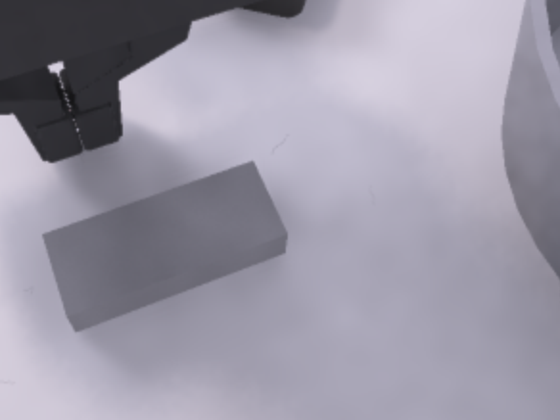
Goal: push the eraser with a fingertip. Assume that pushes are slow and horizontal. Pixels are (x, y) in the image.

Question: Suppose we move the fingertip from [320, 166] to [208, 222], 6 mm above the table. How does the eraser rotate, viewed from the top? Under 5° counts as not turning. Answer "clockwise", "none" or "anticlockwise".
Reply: none
